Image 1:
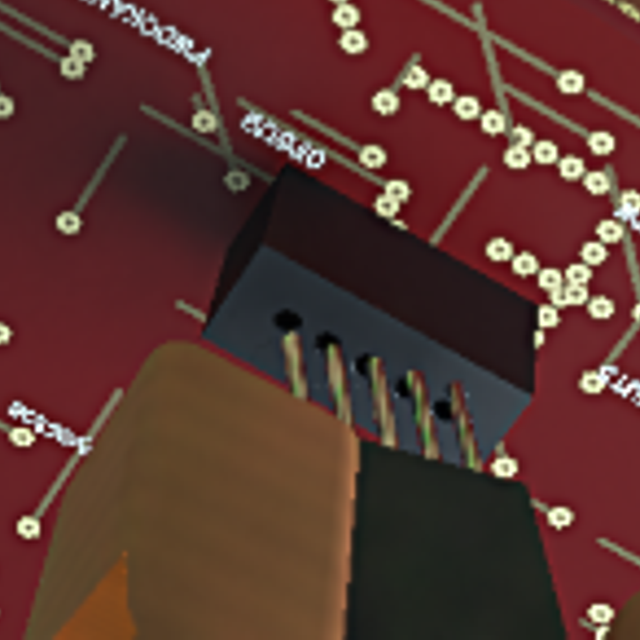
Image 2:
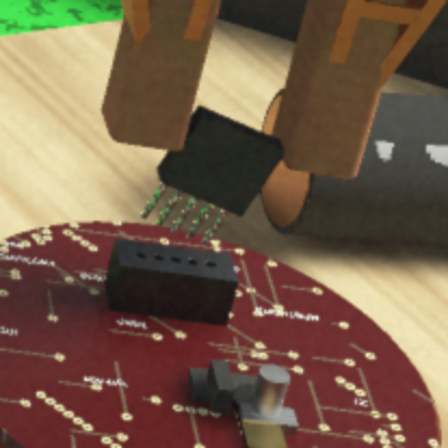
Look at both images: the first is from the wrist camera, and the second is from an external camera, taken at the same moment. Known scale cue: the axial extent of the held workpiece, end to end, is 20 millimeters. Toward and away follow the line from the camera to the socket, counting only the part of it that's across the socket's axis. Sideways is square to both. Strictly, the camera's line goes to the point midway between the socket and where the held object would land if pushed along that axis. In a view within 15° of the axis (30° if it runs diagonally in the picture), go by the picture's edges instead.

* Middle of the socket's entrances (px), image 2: [176, 259]
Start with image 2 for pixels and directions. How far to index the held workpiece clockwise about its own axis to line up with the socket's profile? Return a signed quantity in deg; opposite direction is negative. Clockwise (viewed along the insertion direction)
+1
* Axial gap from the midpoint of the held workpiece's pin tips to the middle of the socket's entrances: 3.3 mm
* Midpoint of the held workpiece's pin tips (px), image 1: [374, 364]
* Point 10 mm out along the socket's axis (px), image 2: [190, 202]
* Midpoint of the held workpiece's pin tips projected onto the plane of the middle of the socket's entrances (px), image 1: [381, 326]
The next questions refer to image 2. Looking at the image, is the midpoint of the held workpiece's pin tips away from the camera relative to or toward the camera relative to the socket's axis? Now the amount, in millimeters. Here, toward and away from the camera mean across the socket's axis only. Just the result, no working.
Away, 2.5 mm
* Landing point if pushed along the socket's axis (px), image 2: [169, 248]
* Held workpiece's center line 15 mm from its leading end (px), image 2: [225, 152]
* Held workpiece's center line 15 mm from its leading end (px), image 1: [422, 607]
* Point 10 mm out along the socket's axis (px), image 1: [342, 495]
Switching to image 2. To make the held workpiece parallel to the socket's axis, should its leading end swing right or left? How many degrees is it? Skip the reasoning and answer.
Right, 17°
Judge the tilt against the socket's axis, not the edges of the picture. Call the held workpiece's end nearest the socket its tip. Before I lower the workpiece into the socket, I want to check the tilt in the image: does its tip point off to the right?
No
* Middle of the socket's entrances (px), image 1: [366, 367]
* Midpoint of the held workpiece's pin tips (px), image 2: [173, 230]
